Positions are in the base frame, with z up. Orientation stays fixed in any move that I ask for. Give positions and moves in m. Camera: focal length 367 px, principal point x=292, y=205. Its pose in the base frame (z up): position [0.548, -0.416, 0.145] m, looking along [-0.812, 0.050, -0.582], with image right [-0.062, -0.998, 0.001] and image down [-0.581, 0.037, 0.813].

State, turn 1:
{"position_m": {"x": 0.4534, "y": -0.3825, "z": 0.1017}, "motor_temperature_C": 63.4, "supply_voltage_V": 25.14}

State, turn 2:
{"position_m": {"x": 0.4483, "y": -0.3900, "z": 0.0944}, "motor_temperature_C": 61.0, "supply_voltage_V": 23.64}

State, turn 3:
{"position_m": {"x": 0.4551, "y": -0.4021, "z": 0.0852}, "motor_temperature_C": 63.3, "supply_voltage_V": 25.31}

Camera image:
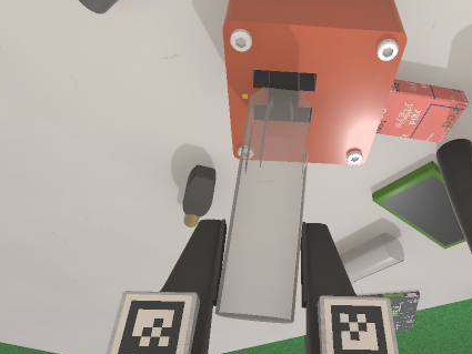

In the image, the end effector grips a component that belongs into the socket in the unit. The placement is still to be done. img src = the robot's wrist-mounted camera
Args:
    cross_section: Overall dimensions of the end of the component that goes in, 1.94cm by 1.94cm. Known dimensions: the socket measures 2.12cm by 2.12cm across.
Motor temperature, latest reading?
63.3 C

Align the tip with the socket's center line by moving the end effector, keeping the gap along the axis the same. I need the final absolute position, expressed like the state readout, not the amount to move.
{"x": 0.4546, "y": -0.4027, "z": 0.0852}
